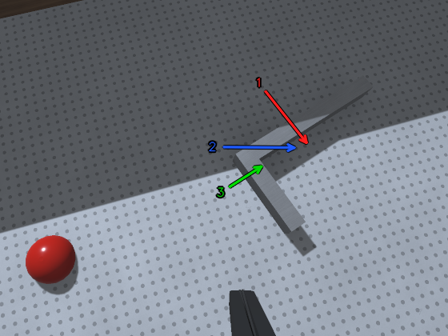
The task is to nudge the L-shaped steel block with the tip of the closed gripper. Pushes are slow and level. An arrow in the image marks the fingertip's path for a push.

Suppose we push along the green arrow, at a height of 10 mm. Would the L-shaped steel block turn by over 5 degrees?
No.
